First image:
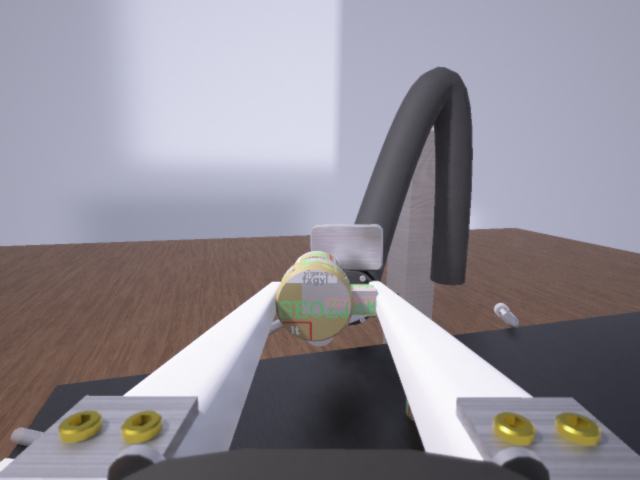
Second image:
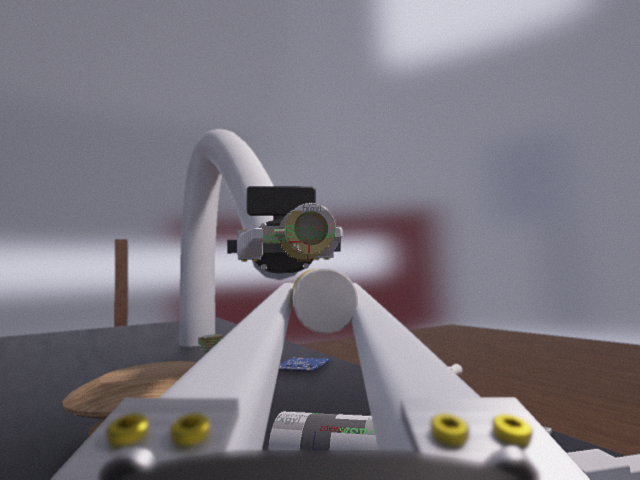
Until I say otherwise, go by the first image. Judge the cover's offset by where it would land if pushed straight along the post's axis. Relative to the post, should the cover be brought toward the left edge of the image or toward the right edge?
It should be brought toward the right edge.
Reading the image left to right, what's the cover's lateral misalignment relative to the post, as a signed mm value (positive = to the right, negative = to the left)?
-6.0 mm
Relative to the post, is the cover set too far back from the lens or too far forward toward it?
Too far forward toward the lens, 27.4 mm.
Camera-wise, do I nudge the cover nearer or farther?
farther
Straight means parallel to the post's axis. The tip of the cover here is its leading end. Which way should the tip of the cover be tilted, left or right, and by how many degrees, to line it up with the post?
Right, 3 degrees
